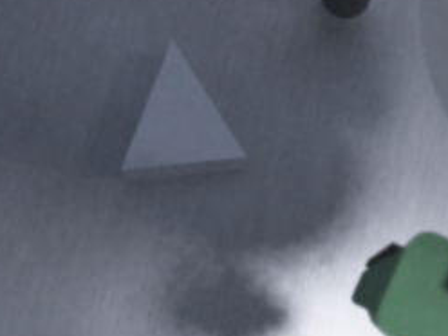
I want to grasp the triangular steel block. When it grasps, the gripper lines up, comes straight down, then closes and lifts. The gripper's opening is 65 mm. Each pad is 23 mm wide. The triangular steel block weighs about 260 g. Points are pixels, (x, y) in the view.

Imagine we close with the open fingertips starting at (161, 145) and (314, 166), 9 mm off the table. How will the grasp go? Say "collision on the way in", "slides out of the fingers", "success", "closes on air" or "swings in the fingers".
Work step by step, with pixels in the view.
Way in: a finger hits the triangular steel block at (153, 164).
Answer: collision on the way in
